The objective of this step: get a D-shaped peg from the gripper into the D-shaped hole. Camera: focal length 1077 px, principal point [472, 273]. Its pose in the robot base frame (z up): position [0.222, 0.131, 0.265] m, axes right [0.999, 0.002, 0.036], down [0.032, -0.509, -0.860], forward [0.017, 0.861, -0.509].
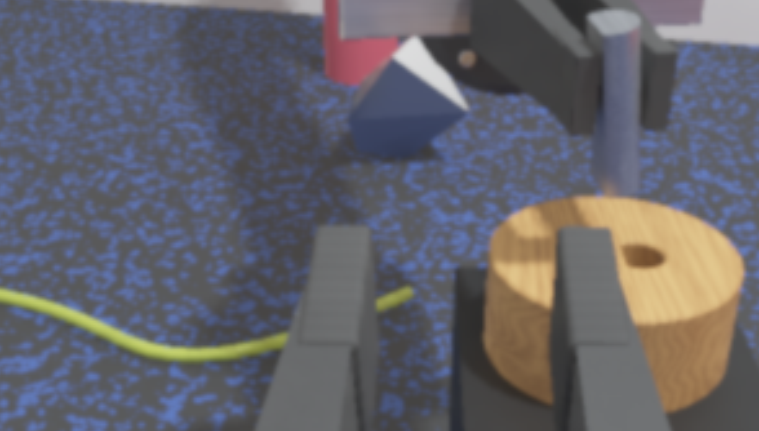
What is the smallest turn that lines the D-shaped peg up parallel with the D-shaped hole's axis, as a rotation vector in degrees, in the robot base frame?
[-6, 7, 0]

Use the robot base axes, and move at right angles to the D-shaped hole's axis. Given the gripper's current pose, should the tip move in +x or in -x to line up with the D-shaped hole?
+x

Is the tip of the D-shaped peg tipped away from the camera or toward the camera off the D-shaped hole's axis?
Away

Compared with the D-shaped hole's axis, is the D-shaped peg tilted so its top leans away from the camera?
No

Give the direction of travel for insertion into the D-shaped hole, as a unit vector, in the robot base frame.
[0.00, 0.00, -1.00]

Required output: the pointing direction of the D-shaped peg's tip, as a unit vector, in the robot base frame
[0.13, 0.11, -0.99]

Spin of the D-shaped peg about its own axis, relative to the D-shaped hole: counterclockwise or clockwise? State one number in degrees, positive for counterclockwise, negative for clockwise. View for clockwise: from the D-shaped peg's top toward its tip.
11

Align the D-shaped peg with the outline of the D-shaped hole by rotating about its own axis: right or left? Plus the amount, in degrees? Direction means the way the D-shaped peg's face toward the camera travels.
11 deg left

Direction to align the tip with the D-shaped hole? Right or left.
Right

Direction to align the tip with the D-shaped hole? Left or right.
Right

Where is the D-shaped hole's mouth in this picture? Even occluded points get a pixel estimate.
[638, 254]

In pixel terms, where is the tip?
[613, 184]

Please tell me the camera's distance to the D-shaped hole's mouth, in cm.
28.0 cm

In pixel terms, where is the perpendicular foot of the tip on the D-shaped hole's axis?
[647, 185]

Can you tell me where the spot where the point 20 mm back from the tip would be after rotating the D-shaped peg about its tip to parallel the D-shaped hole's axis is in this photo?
[622, 109]

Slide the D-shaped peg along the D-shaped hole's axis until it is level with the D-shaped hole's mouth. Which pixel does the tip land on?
[605, 253]
